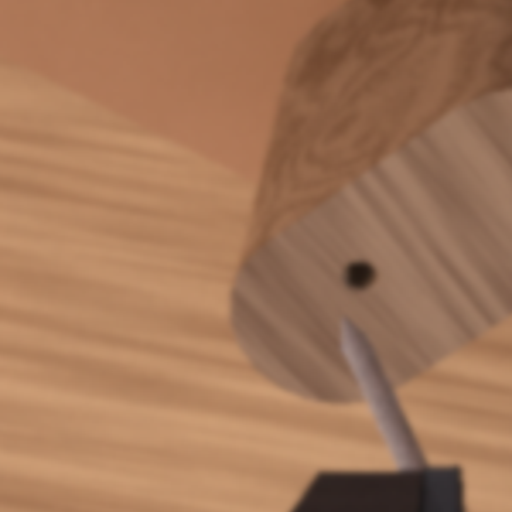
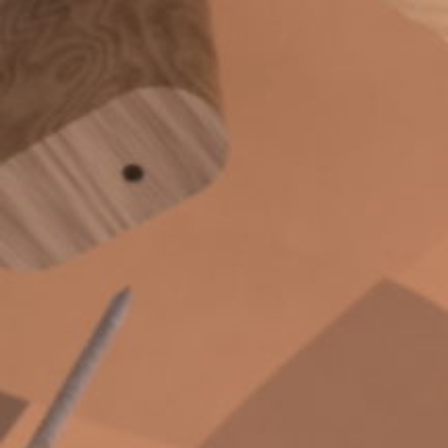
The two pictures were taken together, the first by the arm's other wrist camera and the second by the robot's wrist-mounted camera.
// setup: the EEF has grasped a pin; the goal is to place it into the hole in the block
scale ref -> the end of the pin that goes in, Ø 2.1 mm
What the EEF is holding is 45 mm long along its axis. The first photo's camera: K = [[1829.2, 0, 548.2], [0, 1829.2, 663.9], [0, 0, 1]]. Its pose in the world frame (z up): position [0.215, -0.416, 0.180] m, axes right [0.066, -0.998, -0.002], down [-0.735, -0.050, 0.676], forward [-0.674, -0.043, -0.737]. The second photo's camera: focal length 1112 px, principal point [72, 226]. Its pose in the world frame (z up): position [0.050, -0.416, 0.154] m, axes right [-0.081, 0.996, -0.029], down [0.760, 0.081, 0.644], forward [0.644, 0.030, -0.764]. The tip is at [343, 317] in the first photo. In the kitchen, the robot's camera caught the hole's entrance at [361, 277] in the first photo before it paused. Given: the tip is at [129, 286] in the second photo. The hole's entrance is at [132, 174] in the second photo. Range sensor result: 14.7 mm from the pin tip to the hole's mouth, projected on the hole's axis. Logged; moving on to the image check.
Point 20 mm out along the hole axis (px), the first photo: [340, 413]
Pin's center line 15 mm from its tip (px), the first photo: [399, 437]
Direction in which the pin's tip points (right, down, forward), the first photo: [-0.34, -0.69, 0.64]
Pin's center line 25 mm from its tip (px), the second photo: [48, 430]
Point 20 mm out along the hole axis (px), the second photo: [134, 285]
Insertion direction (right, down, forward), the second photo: [0.03, -0.64, 0.76]
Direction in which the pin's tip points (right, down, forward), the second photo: [0.37, -0.53, 0.76]
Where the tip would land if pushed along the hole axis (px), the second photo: [128, 206]
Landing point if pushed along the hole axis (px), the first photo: [358, 222]

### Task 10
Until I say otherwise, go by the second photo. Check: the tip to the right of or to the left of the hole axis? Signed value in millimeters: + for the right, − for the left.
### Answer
-0.5

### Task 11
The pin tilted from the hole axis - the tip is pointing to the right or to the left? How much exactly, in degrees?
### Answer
Right, 20°

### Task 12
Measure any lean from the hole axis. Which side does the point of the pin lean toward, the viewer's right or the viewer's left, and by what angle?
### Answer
The viewer's right, 20°

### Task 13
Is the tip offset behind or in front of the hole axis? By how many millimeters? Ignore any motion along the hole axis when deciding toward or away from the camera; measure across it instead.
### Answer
Behind, 5.1 mm

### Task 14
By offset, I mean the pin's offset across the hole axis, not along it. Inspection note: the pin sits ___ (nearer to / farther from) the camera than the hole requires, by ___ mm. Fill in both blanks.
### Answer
Farther from, 5.1 mm

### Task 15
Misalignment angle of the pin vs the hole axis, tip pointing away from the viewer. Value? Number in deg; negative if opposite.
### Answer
6

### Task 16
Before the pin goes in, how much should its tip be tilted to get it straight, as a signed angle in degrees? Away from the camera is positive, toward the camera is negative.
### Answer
-6°
